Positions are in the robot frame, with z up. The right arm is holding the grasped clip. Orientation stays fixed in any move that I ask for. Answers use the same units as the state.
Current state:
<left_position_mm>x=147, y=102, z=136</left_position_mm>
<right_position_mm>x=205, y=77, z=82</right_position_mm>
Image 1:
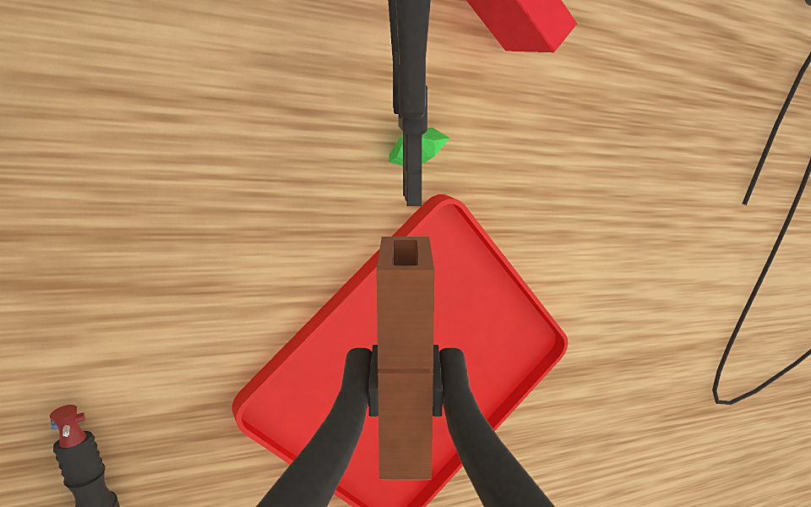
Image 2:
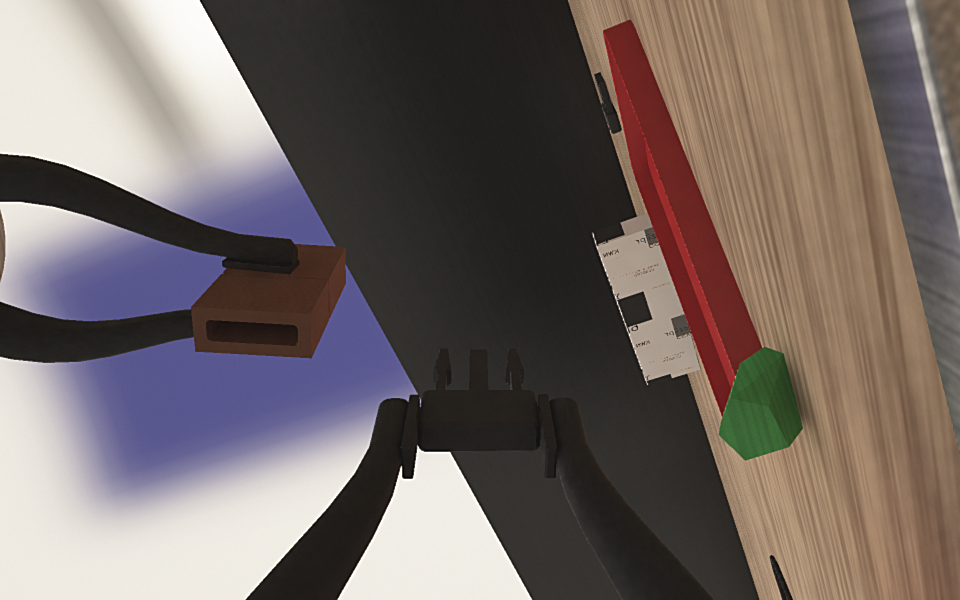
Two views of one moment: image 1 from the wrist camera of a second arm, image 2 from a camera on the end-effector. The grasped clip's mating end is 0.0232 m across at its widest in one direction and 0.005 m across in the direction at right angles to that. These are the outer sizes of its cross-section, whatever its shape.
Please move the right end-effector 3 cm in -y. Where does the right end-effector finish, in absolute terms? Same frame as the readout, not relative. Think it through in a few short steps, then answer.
Now at x=205, y=77, z=82
Move by x=0, y=-30, z=0
x: 205 + 0 = 205
y: 77 - 30 = 47
z: 82 + 0 = 82
=> x=205, y=47, z=82
